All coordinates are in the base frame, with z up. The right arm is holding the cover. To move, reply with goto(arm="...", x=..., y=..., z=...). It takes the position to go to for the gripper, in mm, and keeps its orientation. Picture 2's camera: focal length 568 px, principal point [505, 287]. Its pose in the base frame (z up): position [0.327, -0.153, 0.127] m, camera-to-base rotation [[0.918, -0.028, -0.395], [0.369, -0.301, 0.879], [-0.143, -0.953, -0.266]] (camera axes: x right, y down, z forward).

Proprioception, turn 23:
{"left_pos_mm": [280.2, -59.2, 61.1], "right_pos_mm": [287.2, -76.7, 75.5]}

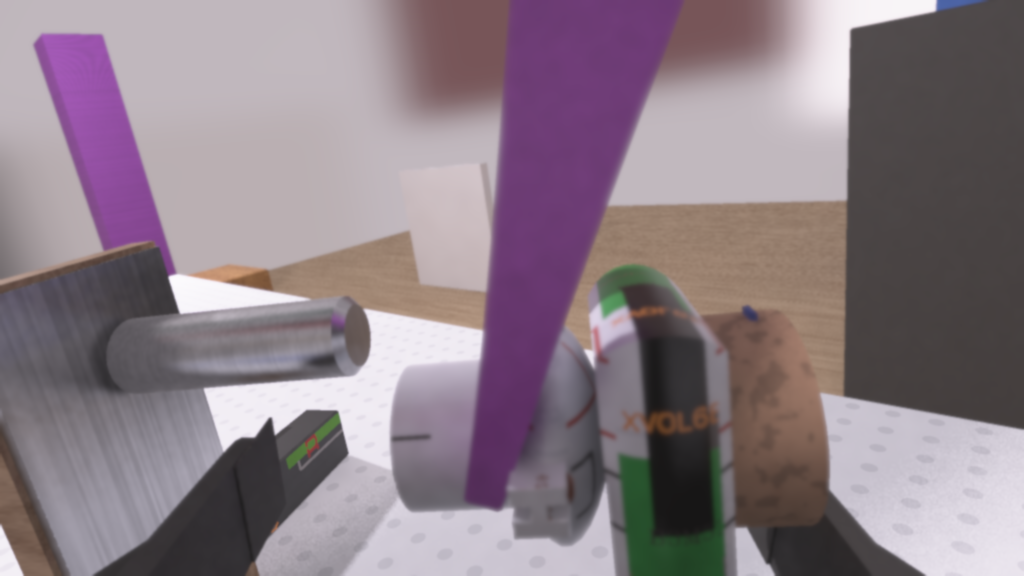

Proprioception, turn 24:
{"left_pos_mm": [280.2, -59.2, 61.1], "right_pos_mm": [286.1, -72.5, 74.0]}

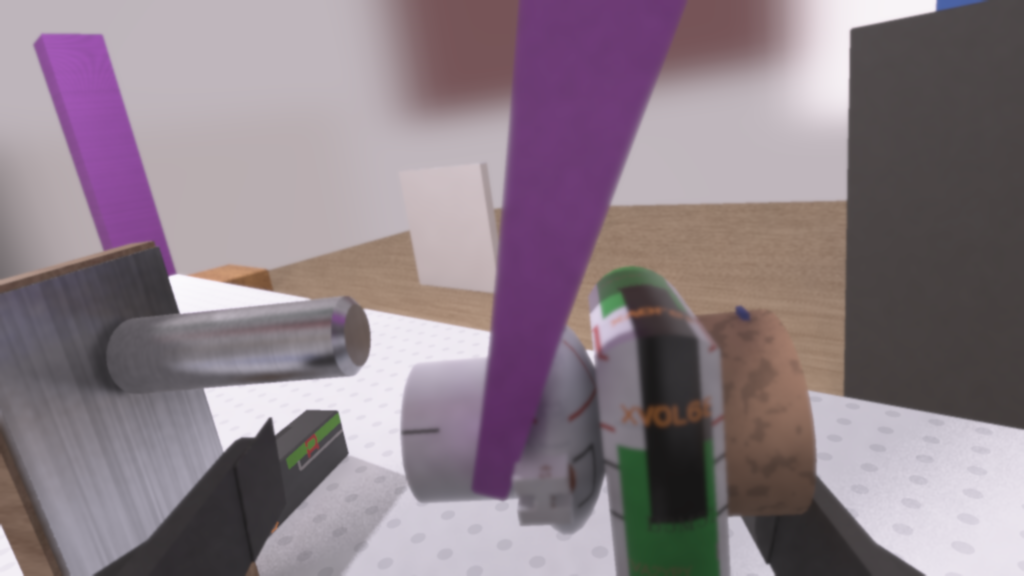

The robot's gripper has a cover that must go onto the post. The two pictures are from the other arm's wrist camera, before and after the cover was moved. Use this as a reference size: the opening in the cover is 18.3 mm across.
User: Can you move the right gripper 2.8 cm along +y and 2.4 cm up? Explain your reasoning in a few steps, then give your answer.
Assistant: Now at [286.1, -72.5, 74.0]
Move by [0.0, 28.0, 24.0]
x: 286.1 + 0.0 = 286.1
y: -72.5 + 28.0 = -44.5
z: 74.0 + 24.0 = 98.0
Answer: goto(arm="right", x=286.1, y=-44.5, z=98.0)

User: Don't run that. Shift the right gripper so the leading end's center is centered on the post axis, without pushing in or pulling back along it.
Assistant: goto(arm="right", x=279.9, y=-48.6, z=84.7)
